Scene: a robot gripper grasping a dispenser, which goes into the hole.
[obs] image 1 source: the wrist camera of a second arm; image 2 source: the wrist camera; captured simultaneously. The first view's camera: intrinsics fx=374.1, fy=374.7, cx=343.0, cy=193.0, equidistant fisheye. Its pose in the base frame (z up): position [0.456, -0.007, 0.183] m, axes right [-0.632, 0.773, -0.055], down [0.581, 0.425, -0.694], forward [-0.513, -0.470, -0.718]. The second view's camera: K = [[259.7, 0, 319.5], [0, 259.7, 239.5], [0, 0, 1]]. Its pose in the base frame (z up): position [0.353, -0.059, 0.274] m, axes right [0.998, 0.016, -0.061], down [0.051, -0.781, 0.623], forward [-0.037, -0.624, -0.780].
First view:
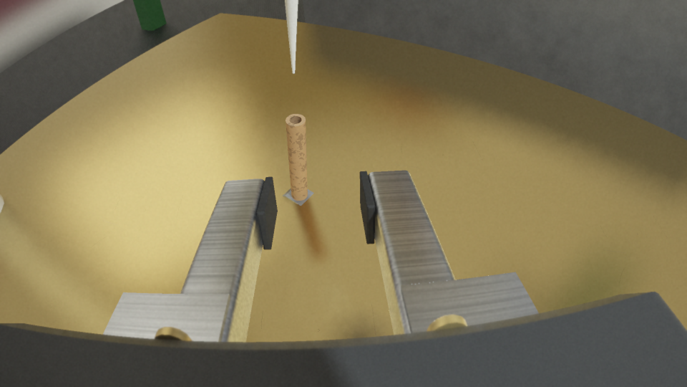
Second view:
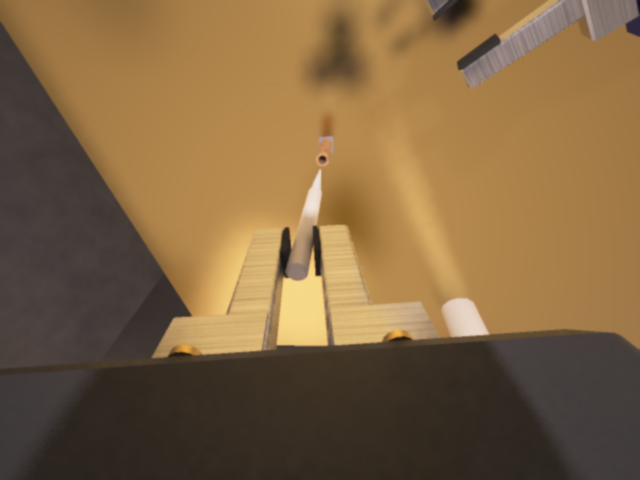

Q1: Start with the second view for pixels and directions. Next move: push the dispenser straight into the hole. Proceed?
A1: Yes. It's lined up and straight, so slide it straight in.
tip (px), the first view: [293, 72]
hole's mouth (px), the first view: [295, 119]
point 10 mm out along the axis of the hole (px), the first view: [294, 105]
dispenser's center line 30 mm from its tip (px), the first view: [291, 18]
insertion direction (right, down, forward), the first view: [-0.05, 0.64, 0.77]
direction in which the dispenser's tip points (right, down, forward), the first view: [-0.05, 0.64, 0.77]
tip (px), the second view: [320, 170]
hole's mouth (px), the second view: [322, 159]
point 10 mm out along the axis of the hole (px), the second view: [321, 162]
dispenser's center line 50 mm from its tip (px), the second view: [314, 196]
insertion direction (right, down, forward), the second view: [0.07, -0.51, 0.86]
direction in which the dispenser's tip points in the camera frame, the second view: [0.07, -0.52, 0.85]
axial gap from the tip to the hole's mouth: 31.2 mm
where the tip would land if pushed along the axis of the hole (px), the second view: [322, 159]
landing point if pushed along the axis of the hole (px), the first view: [295, 120]
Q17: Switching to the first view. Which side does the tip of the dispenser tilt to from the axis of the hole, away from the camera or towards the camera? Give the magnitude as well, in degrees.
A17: 0°
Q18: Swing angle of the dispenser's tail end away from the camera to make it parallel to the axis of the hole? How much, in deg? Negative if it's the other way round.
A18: 0
